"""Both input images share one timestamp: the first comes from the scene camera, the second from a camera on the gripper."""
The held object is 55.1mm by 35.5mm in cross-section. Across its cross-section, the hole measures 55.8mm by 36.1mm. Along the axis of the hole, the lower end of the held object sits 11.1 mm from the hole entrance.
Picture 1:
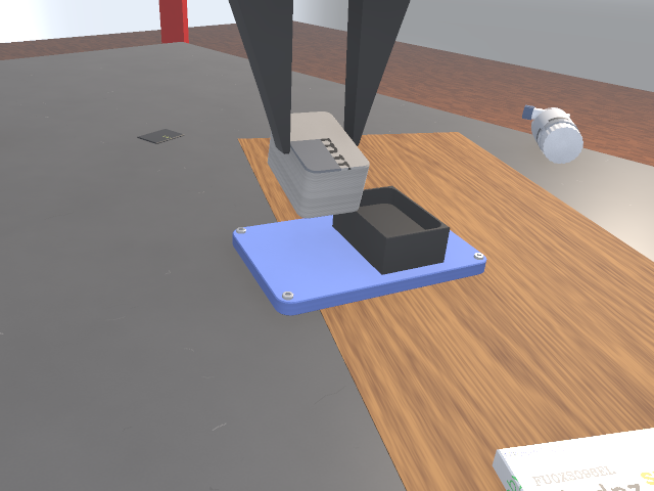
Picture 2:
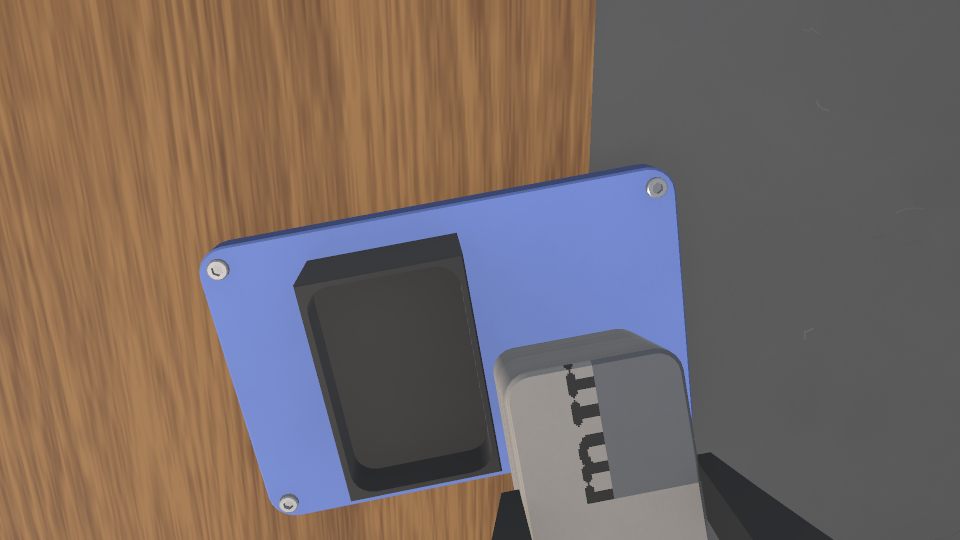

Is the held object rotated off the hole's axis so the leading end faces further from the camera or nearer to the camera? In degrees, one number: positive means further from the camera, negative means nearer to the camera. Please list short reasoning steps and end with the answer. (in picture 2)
If it were straight, the held object would be seen about 35° from end-on
It's seen about 21° from end-on
Its rear end leans 35 - 21 = 14° nearer to the camera, so its leading end points further from the camera
Answer: 14
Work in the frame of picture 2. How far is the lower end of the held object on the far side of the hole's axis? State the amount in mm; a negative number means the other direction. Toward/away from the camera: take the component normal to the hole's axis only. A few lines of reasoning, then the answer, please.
Picture 2: leading end at x=582, y=450, hole at x=403, y=384
Picture 1: leading end at x=311, y=185, hole at x=389, y=209
Let g be the gap along the axis, d the offset away from picture 2's camera, and s the offset to the right in picture 2
s ≈ 38.2 mm
In picture 2 it looks 15.2 mm out along the axis: 0.44 g + 0.87 d - 0.24 s = 15.2
In picture 1 it looks 8.1 mm out along the axis: 0.91 g + 0.33 d - 0.25 s = 8.1
Solving: g = 11.3 mm, d = 22.3 mm
Answer: 22.3
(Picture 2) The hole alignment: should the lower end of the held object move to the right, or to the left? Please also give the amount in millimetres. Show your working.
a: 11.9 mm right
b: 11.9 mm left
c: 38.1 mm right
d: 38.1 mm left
Leading end at x=582, y=450, hole at x=403, y=384
Gap along the axis ≈ 11.1 mm
Pushed straight in, it lands at x=571, y=427
Its miss has a component of 153.7 px to the right
Scale that way ≈ 4.03 px/mm
Offset = 153.7 / 4.03 = 38.1 mm
Answer: d
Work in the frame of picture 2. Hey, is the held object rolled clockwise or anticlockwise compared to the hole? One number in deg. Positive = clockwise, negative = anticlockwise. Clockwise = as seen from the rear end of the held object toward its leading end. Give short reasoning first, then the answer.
Across its leading end, its midline runs from x=513, y=464 to x=651, y=437
Matched to the hole, that would run from x=513, y=464 to x=651, y=436
So it's rolled about 1° clockwise
Answer: 1
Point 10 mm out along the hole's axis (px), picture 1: x=391, y=192
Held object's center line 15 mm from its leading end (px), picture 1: x=315, y=162
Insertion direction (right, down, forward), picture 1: [-0.06, 0.88, 0.48]
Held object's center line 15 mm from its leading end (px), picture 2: x=597, y=472
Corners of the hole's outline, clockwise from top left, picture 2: x=301, y=291, x=456, y=262, x=495, y=467, x=355, y=495
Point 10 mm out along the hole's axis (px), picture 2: x=403, y=404
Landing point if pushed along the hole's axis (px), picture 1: x=310, y=203
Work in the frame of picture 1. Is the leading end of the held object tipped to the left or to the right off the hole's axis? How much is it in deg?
7° left
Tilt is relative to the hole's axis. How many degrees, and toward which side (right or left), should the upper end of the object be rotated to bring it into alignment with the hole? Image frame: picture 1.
7° to the left
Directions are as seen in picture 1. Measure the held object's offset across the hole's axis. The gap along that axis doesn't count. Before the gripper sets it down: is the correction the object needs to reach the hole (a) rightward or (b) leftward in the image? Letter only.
a
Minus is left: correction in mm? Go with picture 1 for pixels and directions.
44.2 mm
